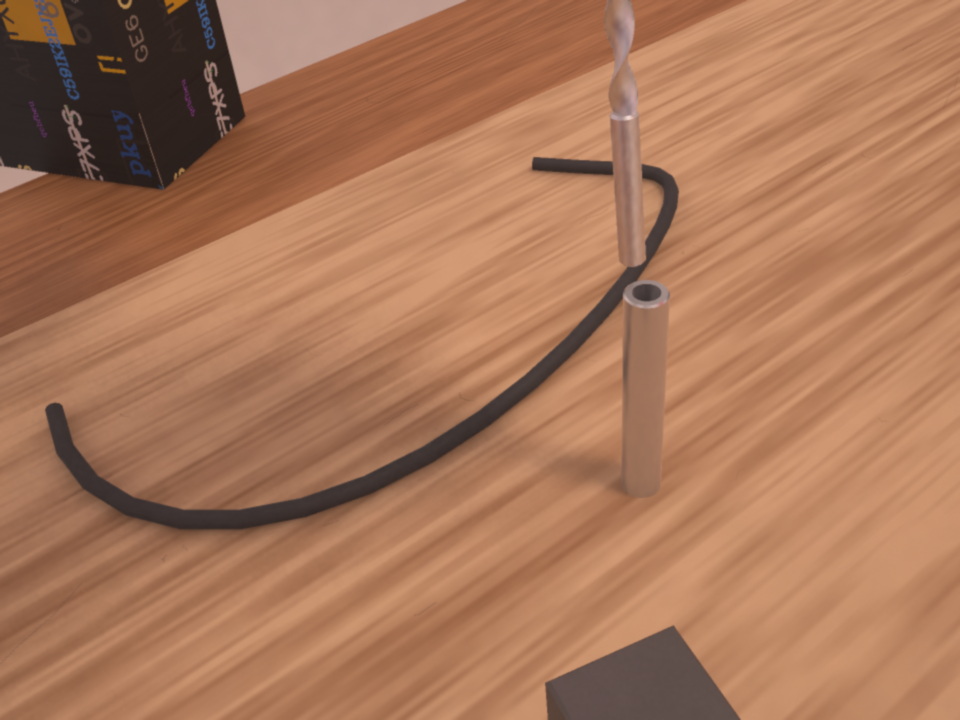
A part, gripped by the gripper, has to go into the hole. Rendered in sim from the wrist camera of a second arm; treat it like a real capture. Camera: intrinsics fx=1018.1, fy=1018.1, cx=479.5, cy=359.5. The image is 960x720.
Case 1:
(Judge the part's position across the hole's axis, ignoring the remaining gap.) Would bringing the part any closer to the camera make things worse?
No
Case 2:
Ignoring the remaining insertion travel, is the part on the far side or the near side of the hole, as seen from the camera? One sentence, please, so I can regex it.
It is on the far side.
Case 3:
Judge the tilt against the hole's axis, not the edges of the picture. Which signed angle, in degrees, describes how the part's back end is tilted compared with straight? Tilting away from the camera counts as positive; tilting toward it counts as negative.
+5°
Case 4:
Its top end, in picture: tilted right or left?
left
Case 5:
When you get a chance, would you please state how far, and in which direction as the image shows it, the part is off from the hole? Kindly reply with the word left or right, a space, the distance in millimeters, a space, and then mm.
left 2.9 mm
